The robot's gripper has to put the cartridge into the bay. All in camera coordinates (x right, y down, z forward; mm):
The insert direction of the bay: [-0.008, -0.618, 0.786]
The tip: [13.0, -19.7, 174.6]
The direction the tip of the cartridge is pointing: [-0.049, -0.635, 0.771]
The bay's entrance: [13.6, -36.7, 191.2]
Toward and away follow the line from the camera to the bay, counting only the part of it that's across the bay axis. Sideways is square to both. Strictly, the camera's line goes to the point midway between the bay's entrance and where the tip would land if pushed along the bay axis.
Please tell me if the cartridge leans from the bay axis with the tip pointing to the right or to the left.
left

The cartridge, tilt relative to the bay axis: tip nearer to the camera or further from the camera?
nearer

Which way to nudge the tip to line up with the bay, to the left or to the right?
right

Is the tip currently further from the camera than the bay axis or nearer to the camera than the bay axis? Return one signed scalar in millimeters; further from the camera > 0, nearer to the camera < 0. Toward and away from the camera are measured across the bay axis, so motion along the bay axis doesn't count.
+2.9
